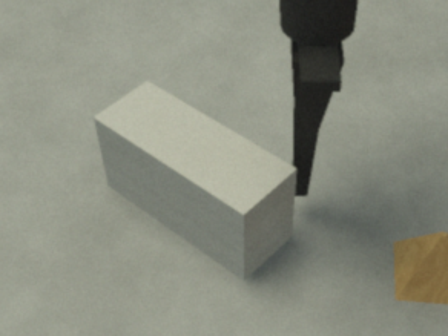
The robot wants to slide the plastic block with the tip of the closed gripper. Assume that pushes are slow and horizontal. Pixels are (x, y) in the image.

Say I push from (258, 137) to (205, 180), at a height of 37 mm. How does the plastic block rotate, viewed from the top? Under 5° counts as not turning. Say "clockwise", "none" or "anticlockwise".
clockwise

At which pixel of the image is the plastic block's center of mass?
(194, 177)
